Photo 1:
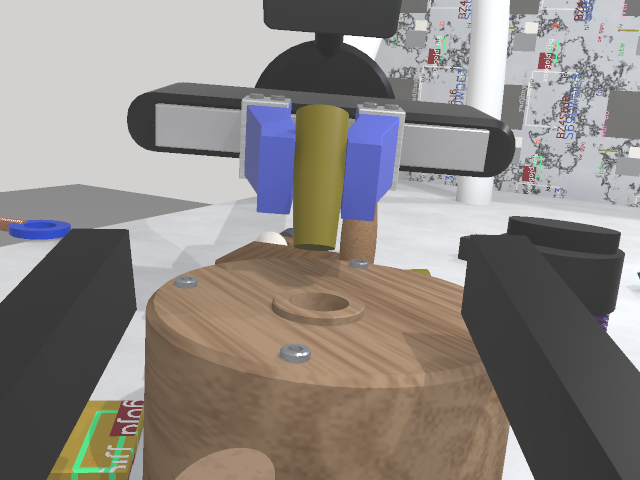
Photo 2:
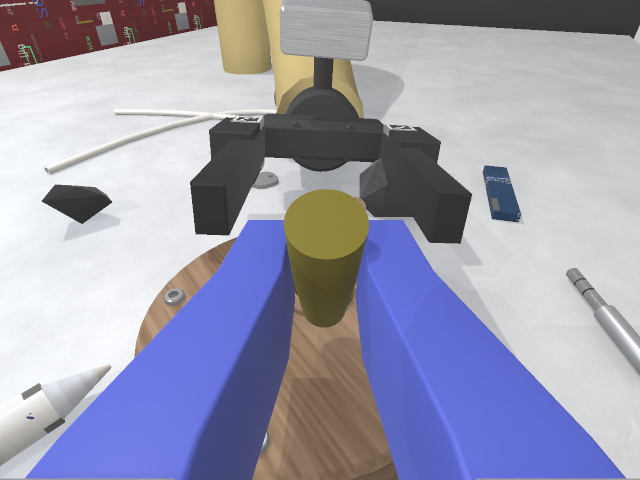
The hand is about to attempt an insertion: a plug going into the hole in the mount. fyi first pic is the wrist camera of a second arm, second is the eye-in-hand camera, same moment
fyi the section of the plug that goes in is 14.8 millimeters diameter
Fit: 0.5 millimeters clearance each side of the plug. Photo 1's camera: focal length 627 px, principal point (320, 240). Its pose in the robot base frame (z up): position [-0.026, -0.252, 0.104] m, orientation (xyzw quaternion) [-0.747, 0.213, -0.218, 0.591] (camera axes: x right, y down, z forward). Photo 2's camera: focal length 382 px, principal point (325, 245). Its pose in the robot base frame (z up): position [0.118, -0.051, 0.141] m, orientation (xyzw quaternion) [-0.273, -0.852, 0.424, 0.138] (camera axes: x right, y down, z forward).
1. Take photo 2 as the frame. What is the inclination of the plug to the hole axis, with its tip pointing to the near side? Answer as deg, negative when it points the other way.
-21
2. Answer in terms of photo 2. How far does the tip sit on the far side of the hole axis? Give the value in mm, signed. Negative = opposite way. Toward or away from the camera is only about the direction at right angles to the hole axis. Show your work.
Photo 2: tip at (324, 306), hole at (317, 285)
Photo 1: tip at (314, 247), hole at (318, 301)
Let g be the gap along the axis, d the offset away from photo 2's camera, and s the offset to the right in photo 2
s ≈ 1.9 mm
In photo 2 it looks -5.8 mm out along the axis: 0.73 g + 0.68 d - 0.01 s = -5.8
In photo 1 it looks 15.1 mm out along the axis: 0.95 g - 0.3 d - 0.01 s = 15.1
Solving: g = 9.9 mm, d = -19.1 mm
=> -19.1
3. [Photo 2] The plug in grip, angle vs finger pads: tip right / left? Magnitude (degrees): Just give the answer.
Left, 1°
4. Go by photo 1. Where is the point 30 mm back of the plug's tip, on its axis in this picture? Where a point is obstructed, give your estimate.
(320, 146)
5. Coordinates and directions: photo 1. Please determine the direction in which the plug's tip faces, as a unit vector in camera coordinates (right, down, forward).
[-0.06, 0.98, -0.17]
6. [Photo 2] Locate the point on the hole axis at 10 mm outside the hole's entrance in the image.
(317, 261)
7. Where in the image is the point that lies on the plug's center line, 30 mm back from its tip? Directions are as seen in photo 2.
(325, 249)
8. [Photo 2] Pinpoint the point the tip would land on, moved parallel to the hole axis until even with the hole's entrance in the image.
(323, 330)
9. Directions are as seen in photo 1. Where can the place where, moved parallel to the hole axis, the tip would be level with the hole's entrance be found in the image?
(311, 280)
